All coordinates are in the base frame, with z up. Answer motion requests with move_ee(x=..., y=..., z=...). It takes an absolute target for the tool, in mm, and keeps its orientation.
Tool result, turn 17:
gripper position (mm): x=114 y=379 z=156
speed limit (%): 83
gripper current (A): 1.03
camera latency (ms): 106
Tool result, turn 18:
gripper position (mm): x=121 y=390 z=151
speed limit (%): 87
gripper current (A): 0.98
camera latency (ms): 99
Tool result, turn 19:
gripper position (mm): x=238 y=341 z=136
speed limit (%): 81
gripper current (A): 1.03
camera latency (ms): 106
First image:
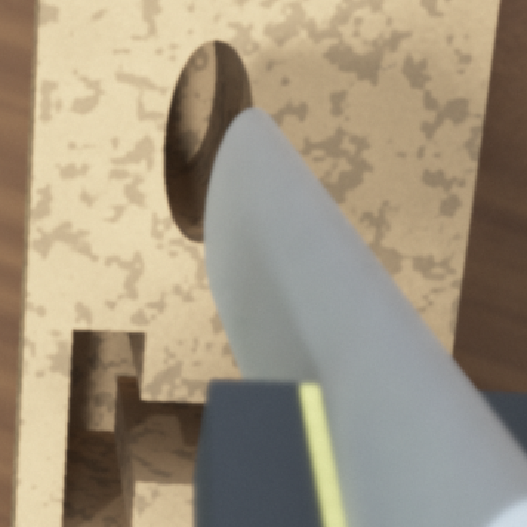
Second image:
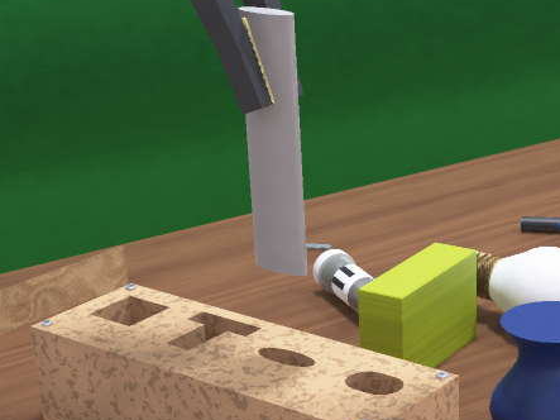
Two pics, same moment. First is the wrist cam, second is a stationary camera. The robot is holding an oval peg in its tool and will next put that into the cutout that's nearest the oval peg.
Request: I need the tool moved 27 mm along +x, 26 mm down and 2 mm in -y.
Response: move_ee(x=265, y=339, z=110)

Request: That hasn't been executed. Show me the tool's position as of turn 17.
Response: x=114 y=379 z=156
